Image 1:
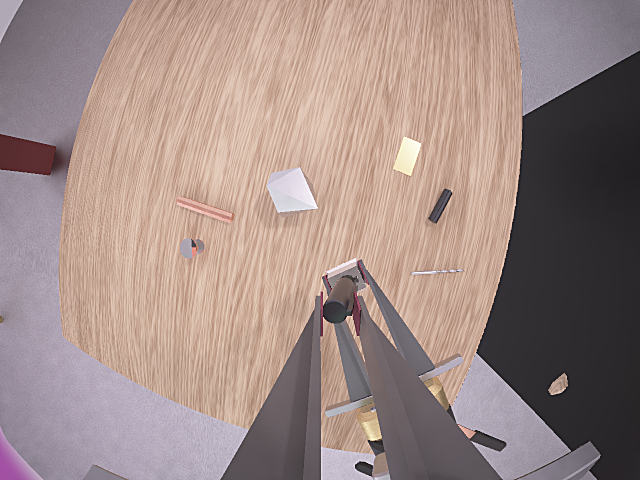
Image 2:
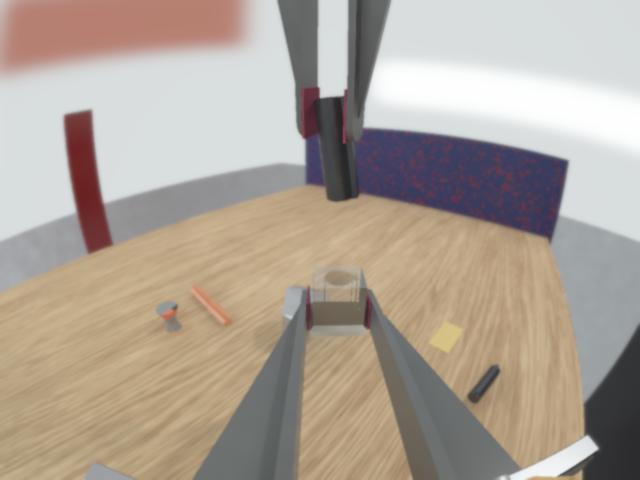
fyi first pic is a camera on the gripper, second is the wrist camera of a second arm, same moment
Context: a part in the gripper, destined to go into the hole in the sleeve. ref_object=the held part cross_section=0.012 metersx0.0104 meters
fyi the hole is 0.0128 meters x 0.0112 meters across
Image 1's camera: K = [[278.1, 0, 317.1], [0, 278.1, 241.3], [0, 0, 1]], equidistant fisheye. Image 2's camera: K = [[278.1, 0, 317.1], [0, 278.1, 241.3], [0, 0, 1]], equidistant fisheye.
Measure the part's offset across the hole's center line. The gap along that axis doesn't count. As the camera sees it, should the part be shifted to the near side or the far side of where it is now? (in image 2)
the near side
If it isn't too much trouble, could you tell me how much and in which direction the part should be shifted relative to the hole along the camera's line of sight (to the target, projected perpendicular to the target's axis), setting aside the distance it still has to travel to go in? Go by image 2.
5.5 mm toward the camera
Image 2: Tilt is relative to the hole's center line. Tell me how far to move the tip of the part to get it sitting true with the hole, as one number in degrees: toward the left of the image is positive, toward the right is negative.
7.7°
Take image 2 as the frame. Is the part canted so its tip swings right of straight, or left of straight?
Right
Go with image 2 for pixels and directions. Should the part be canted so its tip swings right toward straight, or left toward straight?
Left
